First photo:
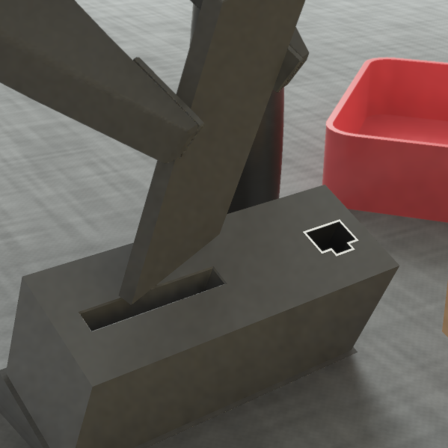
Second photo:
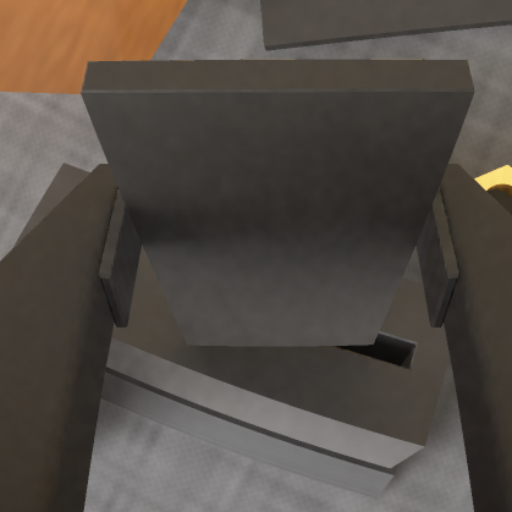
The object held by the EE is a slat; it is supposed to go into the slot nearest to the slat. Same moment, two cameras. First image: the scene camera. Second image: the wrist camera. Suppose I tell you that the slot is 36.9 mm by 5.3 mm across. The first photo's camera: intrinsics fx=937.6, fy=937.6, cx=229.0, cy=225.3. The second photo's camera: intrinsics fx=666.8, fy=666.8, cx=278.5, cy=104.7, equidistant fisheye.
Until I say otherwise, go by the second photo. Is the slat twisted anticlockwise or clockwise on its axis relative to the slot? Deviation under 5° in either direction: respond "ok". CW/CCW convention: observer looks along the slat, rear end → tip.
Anticlockwise
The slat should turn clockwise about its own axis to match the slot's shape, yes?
Yes
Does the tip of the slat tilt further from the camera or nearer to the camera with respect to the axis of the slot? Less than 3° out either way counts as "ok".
ok
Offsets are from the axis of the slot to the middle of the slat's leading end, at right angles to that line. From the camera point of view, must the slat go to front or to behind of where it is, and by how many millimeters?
To behind, 4 mm
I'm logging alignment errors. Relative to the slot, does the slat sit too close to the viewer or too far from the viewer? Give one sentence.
It sits too close to the viewer.
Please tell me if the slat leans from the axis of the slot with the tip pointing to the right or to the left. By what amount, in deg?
Right, 1°
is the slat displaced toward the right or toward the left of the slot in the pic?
toward the left
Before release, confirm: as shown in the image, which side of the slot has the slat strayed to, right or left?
Left
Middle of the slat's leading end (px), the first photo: (171, 263)
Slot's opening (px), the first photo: (155, 297)
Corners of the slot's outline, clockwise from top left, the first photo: (80, 312), (213, 267), (225, 282), (91, 330)
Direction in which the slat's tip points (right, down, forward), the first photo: [-0.27, 0.71, 0.65]
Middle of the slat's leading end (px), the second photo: (280, 337)
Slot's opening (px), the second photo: (323, 328)
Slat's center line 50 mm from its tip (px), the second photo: (279, 220)
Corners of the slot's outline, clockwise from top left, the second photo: (240, 287), (416, 343), (409, 368), (231, 310)
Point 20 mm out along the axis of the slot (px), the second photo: (333, 292)
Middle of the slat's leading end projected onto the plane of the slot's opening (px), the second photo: (279, 341)
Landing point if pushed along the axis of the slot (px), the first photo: (168, 272)
